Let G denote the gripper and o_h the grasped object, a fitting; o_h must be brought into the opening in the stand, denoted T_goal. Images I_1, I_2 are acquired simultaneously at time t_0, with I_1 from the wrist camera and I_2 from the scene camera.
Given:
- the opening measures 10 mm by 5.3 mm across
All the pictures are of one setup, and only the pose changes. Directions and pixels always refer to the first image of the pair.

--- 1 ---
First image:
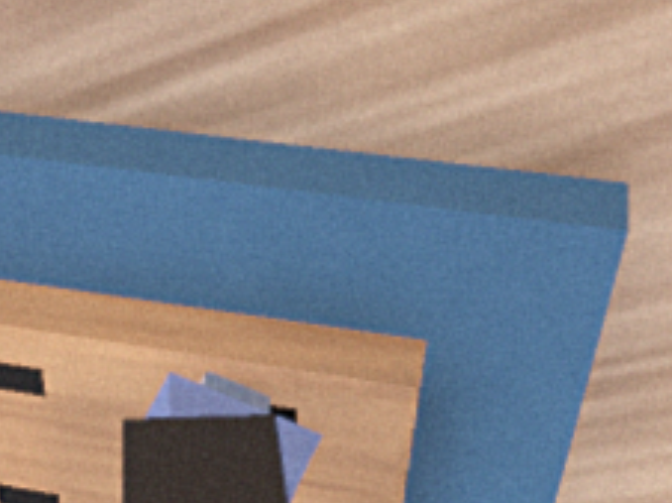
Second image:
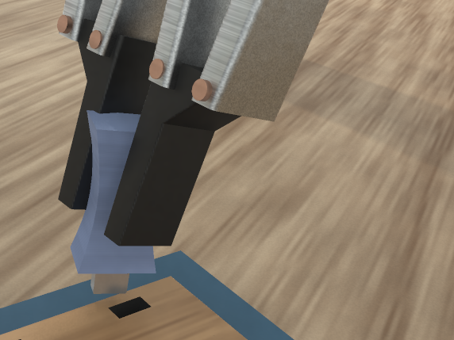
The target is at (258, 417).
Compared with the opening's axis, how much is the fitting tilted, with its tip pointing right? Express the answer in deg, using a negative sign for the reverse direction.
-5
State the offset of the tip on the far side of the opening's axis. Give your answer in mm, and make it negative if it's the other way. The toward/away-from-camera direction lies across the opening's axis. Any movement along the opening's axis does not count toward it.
-5
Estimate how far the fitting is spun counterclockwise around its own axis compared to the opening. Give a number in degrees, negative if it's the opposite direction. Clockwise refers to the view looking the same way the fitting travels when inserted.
-23
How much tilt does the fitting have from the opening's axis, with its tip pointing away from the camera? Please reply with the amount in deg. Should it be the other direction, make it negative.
4
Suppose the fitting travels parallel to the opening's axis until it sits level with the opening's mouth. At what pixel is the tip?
(237, 379)
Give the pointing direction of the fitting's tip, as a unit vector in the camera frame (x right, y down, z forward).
[0.17, -0.66, 0.73]
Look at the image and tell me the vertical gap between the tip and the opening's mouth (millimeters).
3 mm

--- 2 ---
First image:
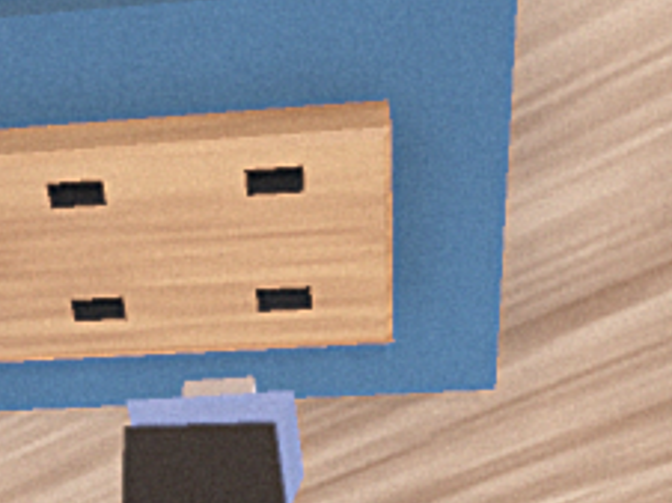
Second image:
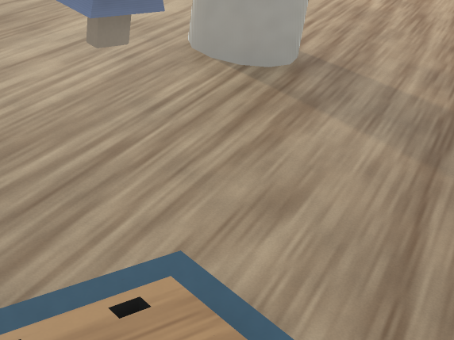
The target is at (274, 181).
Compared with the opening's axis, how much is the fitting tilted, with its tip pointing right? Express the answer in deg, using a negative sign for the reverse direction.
1
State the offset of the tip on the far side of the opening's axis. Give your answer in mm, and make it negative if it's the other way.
-11
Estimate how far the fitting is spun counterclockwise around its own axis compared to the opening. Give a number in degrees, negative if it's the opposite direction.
2
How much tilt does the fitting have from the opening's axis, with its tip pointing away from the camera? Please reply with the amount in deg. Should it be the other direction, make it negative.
-1
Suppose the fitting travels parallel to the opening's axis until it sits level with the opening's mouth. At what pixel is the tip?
(238, 122)
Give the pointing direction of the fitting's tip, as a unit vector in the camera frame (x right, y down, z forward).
[0.09, -0.67, 0.74]
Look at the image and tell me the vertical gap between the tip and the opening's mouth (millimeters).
68 mm

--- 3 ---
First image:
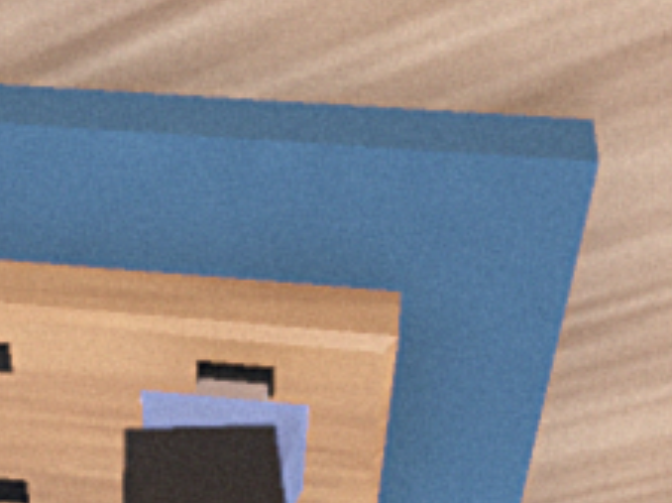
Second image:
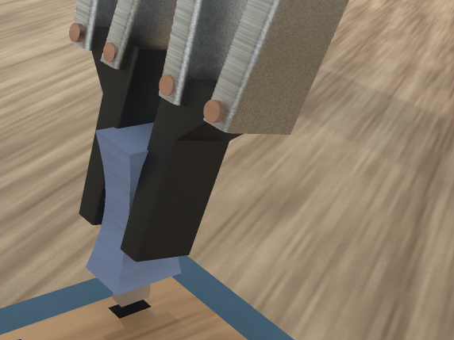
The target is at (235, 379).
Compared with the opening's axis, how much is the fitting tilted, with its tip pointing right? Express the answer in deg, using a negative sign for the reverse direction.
0
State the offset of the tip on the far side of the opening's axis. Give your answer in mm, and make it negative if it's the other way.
0
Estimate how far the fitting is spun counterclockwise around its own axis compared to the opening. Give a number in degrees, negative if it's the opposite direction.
0
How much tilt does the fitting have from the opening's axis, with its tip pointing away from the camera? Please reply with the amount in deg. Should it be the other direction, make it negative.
0
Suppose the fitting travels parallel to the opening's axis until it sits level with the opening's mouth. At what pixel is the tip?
(235, 379)
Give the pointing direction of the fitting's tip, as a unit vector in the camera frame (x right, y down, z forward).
[0.17, -0.66, 0.73]
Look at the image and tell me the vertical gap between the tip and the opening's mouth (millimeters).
3 mm
